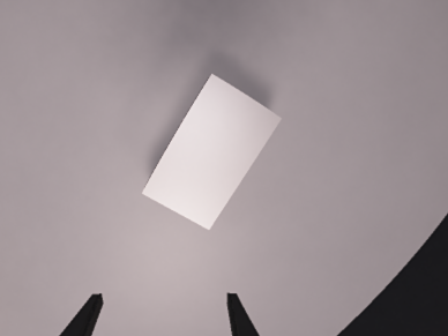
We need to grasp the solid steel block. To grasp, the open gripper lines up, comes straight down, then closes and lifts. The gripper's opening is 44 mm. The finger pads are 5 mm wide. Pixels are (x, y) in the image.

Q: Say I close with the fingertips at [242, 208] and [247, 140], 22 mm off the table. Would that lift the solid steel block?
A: No.
